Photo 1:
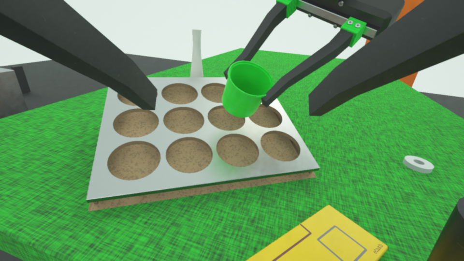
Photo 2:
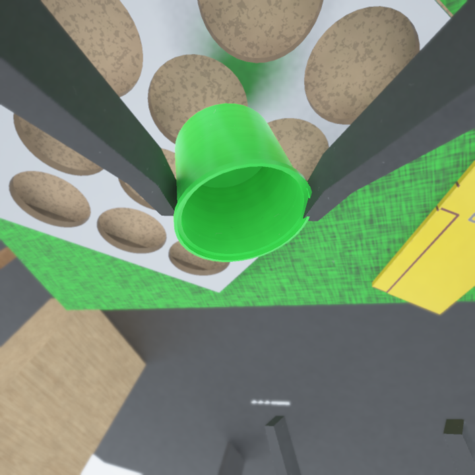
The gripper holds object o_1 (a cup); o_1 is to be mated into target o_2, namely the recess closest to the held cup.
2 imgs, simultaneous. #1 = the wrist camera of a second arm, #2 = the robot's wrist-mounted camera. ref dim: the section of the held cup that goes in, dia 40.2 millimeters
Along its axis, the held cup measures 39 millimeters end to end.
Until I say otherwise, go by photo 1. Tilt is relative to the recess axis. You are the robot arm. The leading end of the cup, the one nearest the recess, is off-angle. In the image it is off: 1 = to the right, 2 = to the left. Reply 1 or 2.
2
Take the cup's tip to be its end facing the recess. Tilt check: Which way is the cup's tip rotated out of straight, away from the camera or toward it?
The tip is rotated 11° away from the camera.
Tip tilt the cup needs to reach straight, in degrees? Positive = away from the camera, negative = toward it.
-11°
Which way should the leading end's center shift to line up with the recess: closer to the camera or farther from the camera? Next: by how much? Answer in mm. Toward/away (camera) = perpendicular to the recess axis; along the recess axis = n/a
9 mm farther
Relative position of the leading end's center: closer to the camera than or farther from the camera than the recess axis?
closer
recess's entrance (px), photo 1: (226, 117)
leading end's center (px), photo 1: (239, 102)
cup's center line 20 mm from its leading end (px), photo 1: (245, 90)
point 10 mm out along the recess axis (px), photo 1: (227, 111)
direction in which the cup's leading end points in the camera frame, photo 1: [-0.28, 0.53, 0.80]
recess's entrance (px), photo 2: (198, 109)
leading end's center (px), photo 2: (224, 150)
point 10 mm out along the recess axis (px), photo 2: (195, 119)
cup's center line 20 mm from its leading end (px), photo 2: (234, 183)
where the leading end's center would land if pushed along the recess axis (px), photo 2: (228, 112)
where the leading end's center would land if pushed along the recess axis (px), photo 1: (234, 124)
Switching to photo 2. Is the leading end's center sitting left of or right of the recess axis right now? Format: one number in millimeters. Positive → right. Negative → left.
14
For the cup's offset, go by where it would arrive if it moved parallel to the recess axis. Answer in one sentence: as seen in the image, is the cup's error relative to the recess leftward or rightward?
Its error is rightward.
